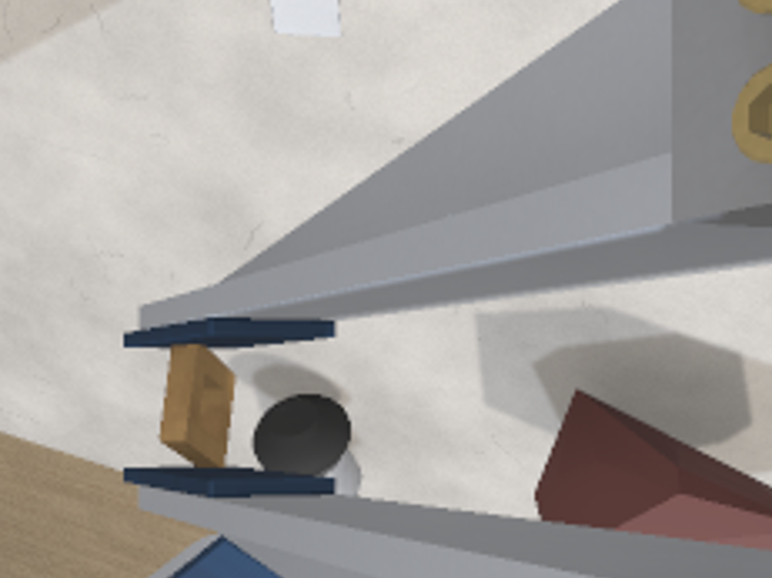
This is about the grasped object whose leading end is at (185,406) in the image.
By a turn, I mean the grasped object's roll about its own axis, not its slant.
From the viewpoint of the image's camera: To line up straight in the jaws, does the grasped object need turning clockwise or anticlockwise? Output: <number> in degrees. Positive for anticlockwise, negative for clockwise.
18
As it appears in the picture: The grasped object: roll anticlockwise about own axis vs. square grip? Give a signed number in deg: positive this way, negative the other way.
-18
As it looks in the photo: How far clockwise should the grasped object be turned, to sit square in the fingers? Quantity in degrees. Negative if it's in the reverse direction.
-18
